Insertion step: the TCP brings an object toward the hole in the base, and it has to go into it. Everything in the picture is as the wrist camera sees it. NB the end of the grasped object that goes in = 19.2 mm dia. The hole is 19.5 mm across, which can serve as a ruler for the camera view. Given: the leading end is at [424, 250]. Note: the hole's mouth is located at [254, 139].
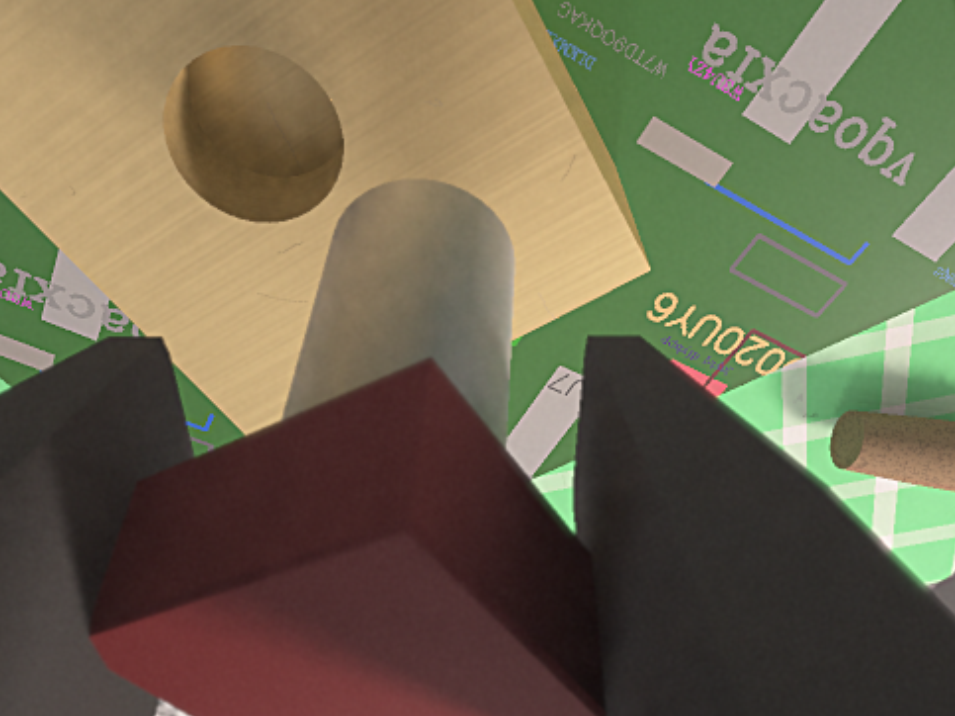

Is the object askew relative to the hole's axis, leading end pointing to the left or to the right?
right
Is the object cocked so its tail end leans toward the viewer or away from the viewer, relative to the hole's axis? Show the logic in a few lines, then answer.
Leading end at [424, 250]
50 mm back along its center line: [357, 675]
If it were straight, that would be at [411, 622]
The difference has a component of 69.6 px away from the viewer
At about 9.53 px/mm, that's 69.6 / 9.53 = 7.3 mm
Its tail end leans asin(7.3 / 50) = 8° that way, so its leading end points toward the viewer
Final answer: away
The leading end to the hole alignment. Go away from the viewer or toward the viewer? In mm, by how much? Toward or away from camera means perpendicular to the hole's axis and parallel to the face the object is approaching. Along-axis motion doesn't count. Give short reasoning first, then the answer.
Leading end at [424, 250], hole at [254, 139]
Gap along the axis ≈ 11.9 mm
Pushed straight in, it lands at [426, 201]
Its miss has a component of 13.8 px away from the viewer
Scale that way ≈ 8.48 px/mm
Offset = 13.8 / 8.48 = 1.6 mm
Final answer: toward, 1.6 mm
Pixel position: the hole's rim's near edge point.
[267, 49]
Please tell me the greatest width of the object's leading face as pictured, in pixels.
144 px
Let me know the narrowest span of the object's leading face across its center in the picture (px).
119 px
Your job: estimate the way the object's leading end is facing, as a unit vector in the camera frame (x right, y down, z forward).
[0.06, -0.76, 0.65]
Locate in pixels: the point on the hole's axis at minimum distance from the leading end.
[235, 185]
